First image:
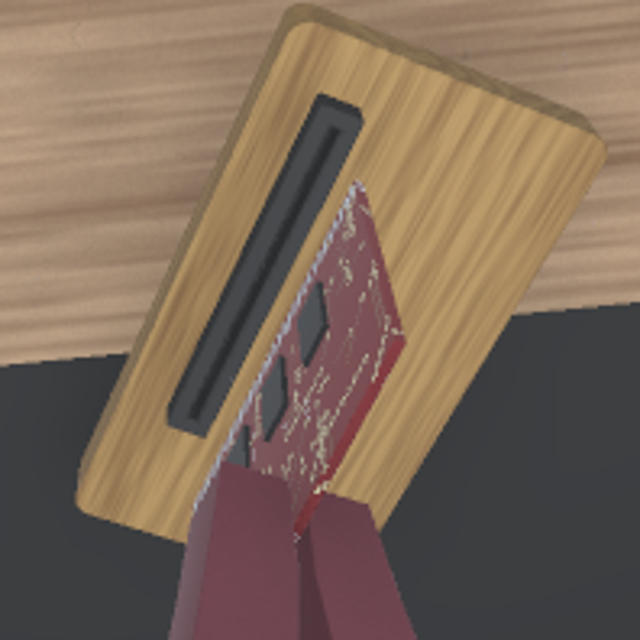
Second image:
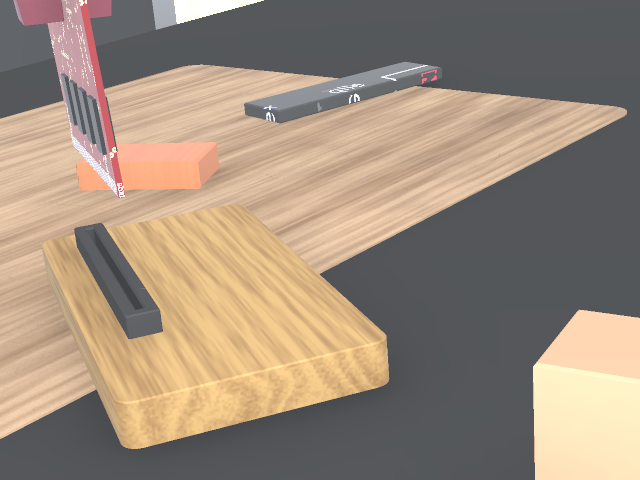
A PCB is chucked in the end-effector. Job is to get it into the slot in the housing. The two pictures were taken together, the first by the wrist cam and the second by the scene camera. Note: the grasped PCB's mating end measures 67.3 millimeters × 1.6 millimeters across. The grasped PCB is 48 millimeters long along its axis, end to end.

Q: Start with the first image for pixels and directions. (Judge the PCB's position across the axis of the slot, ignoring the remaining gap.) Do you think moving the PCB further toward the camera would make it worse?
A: Yes
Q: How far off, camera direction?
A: 2.1 mm too close to the camera.
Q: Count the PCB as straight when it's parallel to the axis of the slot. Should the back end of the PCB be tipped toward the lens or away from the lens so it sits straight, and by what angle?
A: Away from the lens, 3.3°
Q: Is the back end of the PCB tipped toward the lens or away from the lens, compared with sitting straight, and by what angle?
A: Toward the lens, 3.3°
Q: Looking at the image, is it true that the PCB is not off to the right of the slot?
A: No
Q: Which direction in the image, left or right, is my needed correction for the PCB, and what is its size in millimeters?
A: Left, 1.2 mm
